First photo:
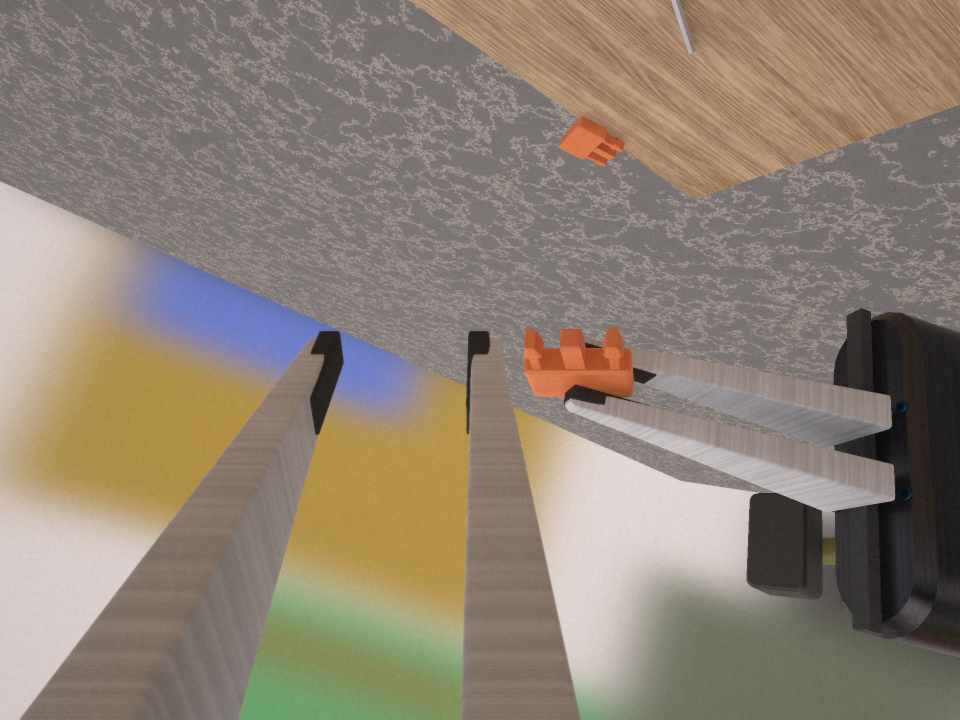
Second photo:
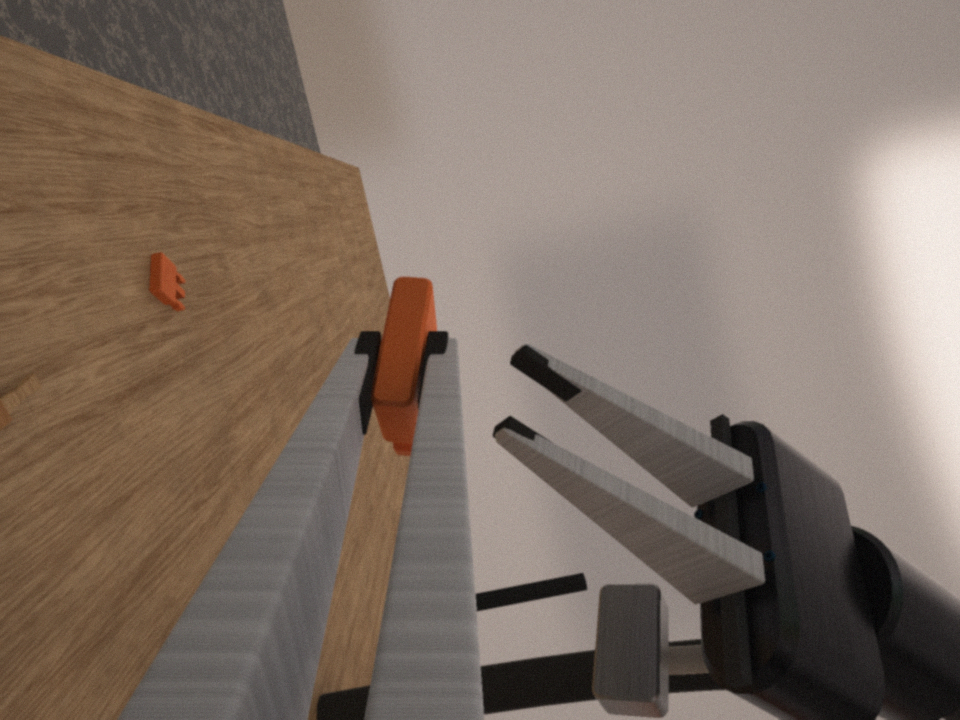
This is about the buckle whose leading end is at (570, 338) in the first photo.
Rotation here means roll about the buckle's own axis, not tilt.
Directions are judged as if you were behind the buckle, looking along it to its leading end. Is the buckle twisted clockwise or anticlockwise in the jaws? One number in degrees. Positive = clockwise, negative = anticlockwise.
5.5

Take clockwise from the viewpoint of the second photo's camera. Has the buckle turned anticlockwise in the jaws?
no

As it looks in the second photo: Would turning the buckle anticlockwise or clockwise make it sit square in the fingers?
anticlockwise

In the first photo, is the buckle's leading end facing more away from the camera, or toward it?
toward

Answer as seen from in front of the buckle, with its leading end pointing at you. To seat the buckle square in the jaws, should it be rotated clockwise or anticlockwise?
clockwise
